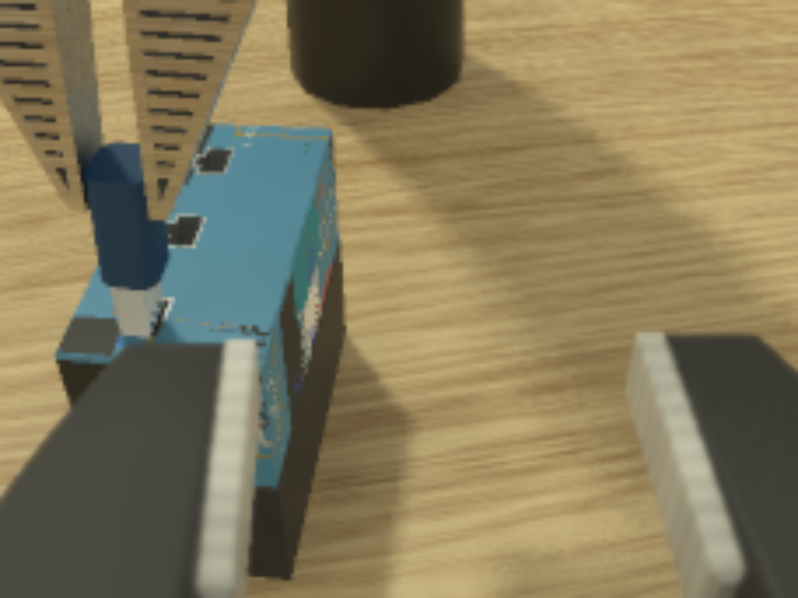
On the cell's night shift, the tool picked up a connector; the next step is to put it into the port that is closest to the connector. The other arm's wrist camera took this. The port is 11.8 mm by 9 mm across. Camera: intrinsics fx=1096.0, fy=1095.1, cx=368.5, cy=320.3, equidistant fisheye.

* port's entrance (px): (150, 315)
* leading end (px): (142, 319)
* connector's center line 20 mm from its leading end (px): (133, 250)
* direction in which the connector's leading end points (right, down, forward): [-0.04, 0.72, 0.69]
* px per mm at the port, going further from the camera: 2.8
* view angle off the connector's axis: 47 degrees
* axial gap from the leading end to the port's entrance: 3.1 mm
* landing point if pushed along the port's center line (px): (144, 329)

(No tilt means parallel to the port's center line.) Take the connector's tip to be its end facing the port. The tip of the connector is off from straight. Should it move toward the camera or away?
toward

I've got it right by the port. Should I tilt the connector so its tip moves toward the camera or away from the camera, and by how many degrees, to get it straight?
Tip toward the camera, 3°

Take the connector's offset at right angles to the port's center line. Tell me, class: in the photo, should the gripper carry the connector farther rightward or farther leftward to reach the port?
It should carry it farther rightward.

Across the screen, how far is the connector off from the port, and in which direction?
1.9 mm to the left

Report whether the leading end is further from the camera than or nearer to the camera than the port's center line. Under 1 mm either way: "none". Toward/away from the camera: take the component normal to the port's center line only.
nearer

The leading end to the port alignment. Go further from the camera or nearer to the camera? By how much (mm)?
4.5 mm further

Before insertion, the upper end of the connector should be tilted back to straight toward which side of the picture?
Left

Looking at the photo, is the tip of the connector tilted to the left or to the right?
To the left.
